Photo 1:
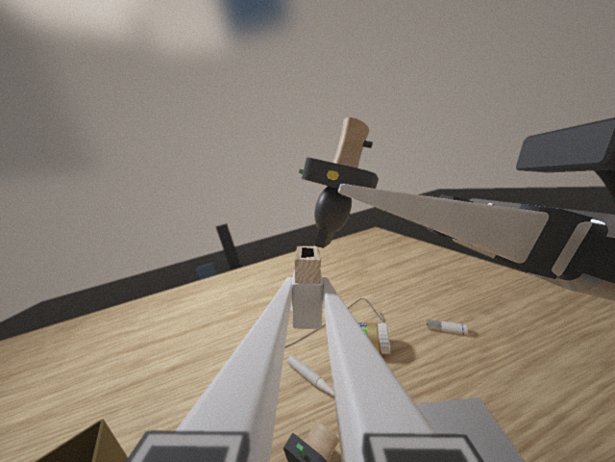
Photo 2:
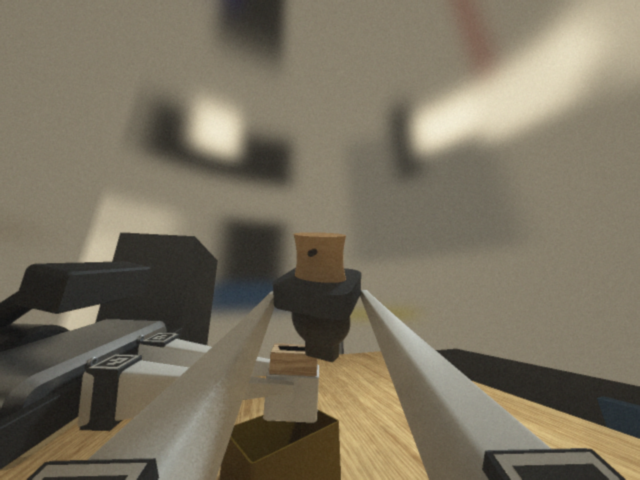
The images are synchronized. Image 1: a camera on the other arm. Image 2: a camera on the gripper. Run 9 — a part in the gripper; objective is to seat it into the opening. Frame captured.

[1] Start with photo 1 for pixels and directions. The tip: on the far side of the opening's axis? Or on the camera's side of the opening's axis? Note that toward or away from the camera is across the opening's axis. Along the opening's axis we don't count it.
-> far side

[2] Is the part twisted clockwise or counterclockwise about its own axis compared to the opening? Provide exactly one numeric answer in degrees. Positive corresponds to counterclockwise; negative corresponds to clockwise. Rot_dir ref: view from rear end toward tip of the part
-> -22

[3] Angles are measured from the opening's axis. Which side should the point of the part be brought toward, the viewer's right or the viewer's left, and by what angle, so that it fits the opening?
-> The viewer's right, 14°

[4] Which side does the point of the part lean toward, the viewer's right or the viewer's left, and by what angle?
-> The viewer's left, 14°

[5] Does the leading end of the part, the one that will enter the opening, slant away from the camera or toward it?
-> away

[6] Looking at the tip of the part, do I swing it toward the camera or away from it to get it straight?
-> Toward

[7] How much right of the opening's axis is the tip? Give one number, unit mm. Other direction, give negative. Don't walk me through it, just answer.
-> 10.0

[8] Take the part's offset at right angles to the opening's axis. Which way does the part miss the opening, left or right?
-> right
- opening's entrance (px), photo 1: (307, 252)
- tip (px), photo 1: (323, 244)
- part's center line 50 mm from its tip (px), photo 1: (344, 170)
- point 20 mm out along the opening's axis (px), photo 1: (308, 219)
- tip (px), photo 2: (320, 355)
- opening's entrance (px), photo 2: (295, 348)
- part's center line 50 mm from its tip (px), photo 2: (319, 278)
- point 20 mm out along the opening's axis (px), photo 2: (297, 317)
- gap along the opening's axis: 1.0 mm
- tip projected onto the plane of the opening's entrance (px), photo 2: (320, 357)
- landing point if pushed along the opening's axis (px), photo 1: (323, 245)

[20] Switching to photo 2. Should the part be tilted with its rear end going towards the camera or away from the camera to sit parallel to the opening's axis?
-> away

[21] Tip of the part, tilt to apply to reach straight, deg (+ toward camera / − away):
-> 14°
